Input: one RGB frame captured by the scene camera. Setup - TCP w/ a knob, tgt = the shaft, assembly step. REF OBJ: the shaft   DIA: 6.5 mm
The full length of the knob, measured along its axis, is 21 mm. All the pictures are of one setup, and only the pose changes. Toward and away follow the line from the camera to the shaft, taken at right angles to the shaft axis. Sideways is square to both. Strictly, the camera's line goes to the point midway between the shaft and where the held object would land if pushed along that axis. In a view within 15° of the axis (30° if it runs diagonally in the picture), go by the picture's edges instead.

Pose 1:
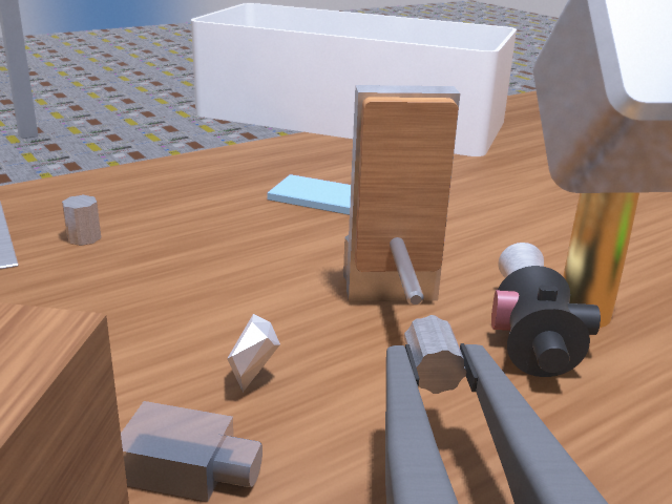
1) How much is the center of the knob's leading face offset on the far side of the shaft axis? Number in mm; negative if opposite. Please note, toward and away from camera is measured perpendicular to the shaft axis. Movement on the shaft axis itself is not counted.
0

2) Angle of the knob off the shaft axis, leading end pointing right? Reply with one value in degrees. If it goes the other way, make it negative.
0.0

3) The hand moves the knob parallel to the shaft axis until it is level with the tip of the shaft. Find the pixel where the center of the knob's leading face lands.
(415, 299)

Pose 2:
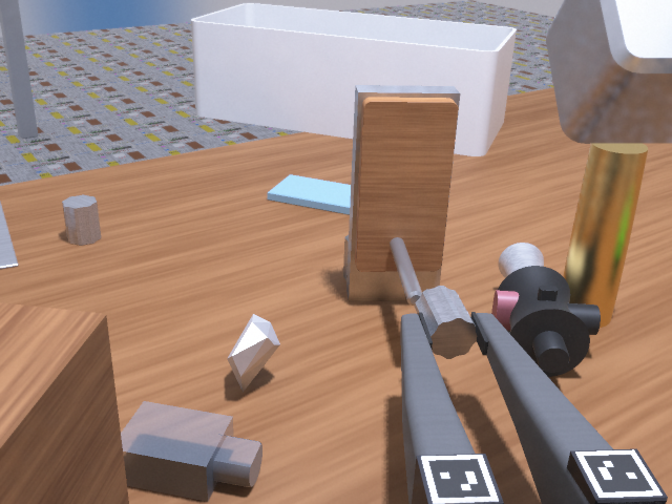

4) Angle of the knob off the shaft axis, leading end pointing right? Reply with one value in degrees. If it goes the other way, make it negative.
-3.5

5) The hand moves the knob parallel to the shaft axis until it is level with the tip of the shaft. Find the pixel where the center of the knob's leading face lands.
(433, 295)

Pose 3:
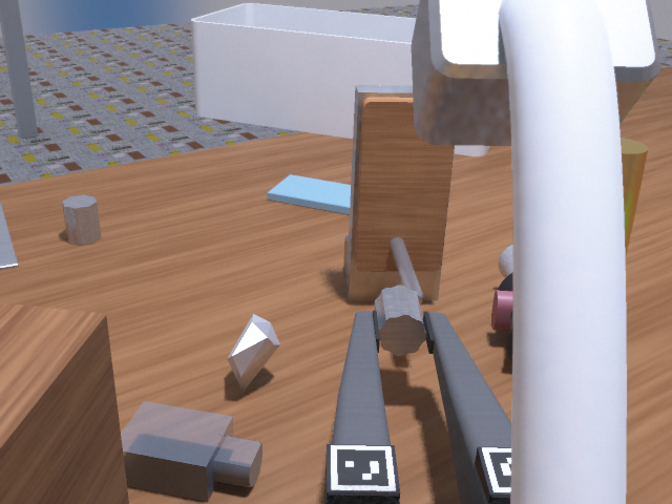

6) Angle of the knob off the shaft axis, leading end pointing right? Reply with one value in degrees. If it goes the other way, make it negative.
3.5

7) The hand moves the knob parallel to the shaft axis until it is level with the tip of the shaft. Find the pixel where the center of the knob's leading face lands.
(396, 303)

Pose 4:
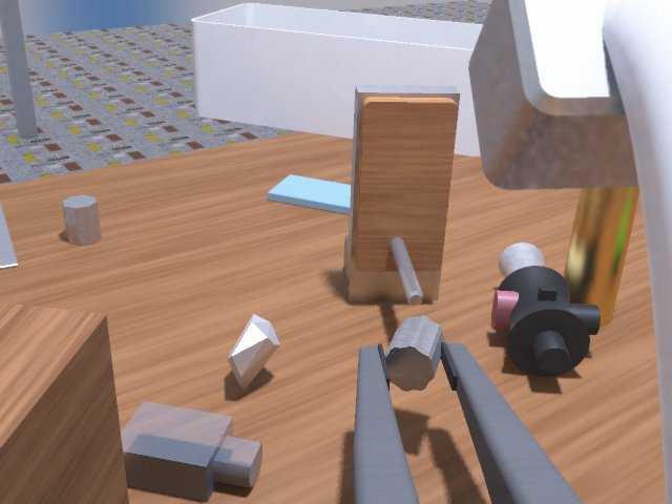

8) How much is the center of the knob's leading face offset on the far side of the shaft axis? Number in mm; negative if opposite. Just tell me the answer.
-1

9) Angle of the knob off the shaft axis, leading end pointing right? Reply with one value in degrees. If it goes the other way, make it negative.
19.4

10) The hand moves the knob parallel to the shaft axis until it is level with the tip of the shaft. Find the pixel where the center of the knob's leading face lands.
(408, 299)

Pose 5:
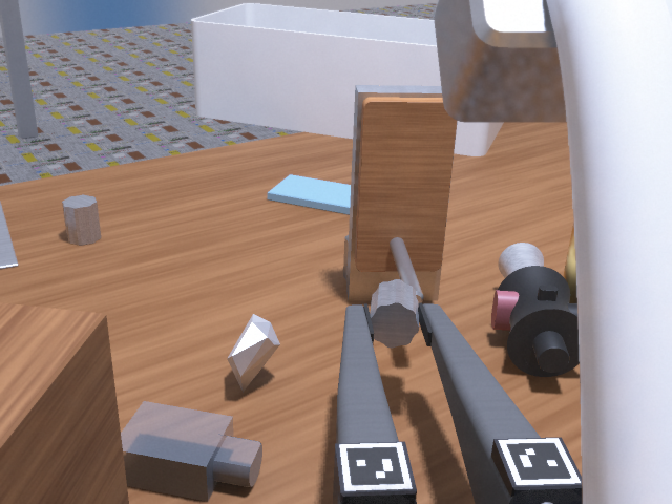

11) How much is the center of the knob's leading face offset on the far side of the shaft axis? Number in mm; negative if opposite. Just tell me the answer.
-6

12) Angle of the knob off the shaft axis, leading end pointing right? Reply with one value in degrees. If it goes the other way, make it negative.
7.4

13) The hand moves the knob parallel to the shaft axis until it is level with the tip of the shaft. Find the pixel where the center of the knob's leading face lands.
(393, 293)

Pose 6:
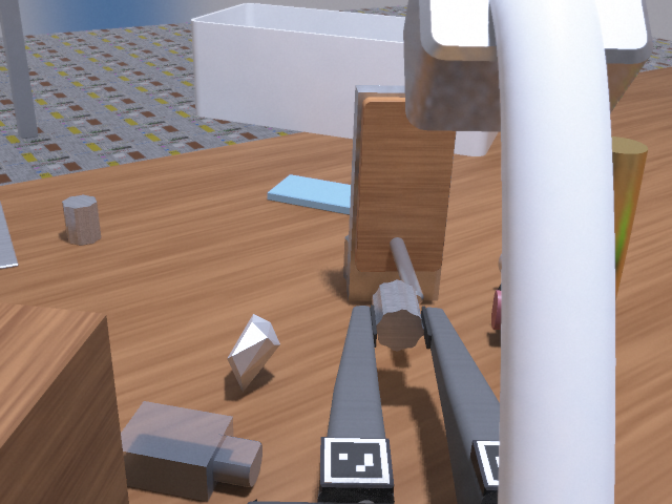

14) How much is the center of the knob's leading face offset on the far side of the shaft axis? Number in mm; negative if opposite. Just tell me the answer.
-3

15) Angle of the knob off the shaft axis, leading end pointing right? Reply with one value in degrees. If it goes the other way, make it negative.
3.8

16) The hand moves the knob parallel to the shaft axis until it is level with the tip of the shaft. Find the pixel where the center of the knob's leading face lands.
(394, 298)

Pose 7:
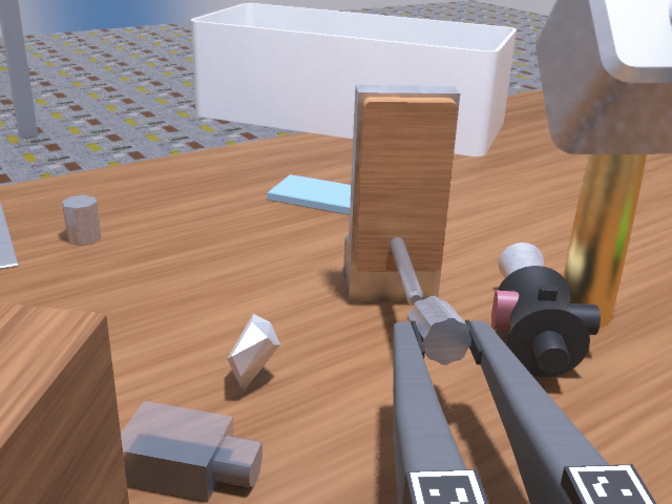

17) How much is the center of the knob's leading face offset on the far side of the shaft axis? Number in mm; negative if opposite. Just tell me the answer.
2

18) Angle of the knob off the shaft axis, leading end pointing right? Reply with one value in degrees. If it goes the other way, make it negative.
-8.2

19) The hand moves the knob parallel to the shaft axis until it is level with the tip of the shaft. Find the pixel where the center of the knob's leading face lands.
(423, 301)
